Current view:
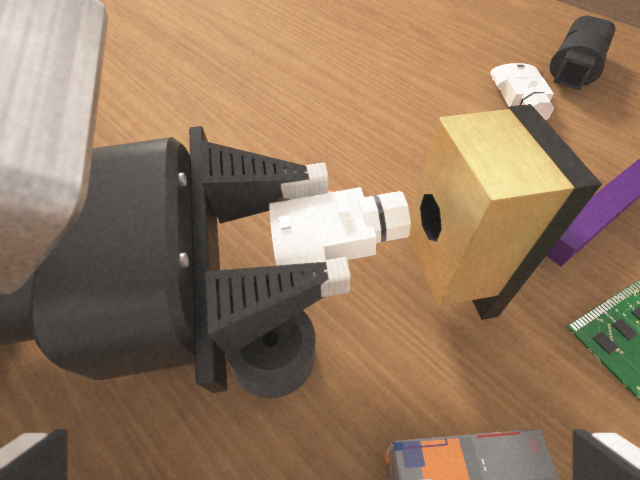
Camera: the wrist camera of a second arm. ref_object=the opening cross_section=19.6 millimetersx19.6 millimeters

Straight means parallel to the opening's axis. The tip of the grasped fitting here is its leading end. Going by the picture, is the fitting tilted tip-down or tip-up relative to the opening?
tip-up
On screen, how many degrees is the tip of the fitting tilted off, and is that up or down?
2°, up
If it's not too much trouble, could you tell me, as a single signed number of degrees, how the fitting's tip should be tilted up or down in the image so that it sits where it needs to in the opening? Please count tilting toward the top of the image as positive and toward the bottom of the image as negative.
-2°
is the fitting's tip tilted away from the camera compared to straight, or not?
no
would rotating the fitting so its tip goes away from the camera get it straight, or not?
yes
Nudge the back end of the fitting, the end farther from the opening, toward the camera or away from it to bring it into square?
Toward the camera
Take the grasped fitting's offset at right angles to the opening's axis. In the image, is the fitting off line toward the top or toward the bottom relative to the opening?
Toward the top
